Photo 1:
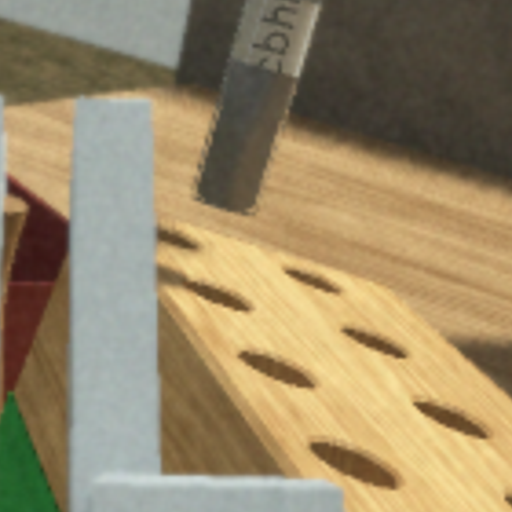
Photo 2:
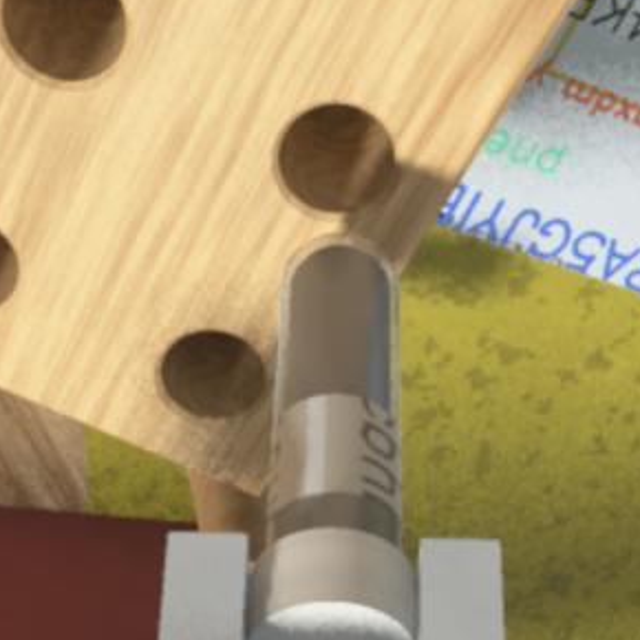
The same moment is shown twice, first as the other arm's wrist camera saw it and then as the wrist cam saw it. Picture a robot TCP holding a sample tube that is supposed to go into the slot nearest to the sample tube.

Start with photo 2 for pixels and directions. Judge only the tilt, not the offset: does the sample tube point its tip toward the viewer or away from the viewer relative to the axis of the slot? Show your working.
Tip at [340, 276]
30 mm back along its center line: [334, 506]
If it were straight, that would be at [336, 469]
The difference has a component of 38.3 px away from the viewer
At about 9.73 px/mm, that's 38.3 / 9.73 = 3.9 mm
Its rear end leans asin(3.9 / 30) = 7° that way, so its tip points toward the viewer
So: toward
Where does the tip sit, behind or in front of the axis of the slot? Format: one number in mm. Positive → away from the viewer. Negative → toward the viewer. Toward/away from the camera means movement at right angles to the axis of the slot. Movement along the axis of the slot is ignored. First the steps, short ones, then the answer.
Photo 2: tip at [340, 276], slot at [336, 163]
Photo 1: tip at [222, 206], slot at [217, 293]
Let g be the gap along the axis, d the offset away from photo 2's camera, and s the offset to the right in photo 2
s ≈ 0.6 mm
In photo 2 it looks 10.2 mm out along the axis: 0.45 g + 0.89 d = 10.2
In photo 1 it looks 12.9 mm out along the axis: 0.97 g + 0.15 d - 0.18 s = 12.9
Solving: g = 12.6 mm, d = 5.1 mm
So: +5.1
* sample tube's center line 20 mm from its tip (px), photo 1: [259, 83]
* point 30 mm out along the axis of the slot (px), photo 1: [290, 116]
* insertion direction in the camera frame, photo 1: [-0.34, 0.91, 0.24]
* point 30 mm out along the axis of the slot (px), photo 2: [332, 329]
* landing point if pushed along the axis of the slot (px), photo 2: [341, 211]
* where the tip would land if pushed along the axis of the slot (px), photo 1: [193, 279]
